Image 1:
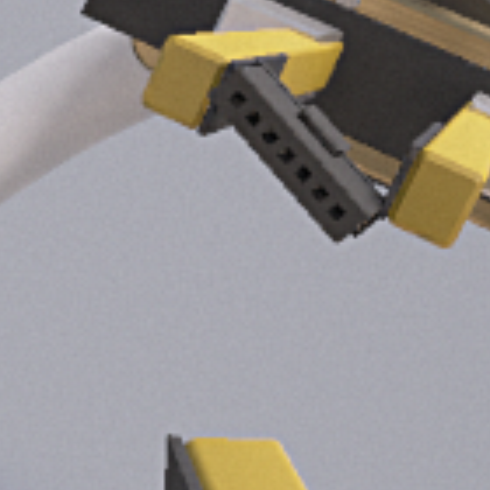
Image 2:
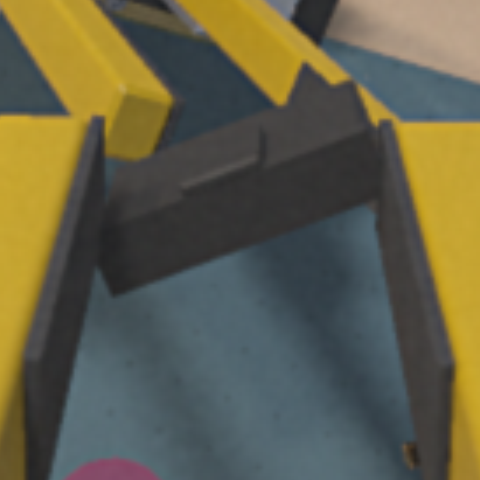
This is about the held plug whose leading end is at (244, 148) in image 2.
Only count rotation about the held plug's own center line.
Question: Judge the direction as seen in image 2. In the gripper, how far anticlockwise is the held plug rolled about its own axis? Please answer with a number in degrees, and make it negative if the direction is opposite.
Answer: +23

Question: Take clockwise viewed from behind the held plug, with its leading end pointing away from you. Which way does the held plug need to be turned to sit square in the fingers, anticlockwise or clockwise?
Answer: clockwise

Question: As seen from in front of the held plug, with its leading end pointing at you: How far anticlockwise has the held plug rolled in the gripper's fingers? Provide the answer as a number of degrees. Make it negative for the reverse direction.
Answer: -23
